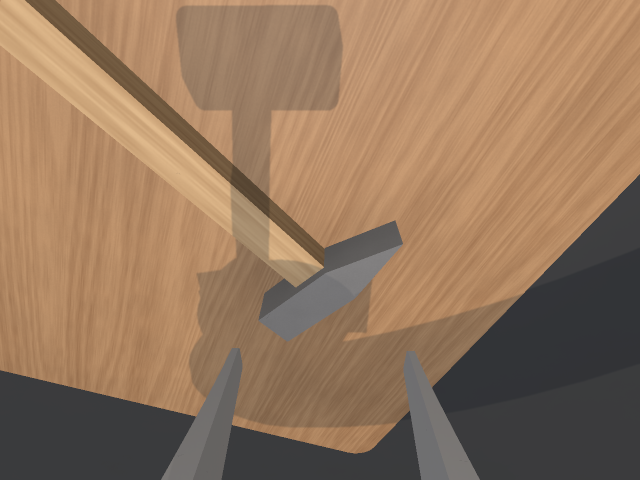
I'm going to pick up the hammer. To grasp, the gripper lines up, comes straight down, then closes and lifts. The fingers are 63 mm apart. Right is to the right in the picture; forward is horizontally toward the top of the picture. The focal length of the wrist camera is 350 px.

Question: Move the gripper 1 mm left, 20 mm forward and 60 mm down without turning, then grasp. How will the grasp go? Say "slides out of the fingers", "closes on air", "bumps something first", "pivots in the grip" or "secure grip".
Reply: bumps something first
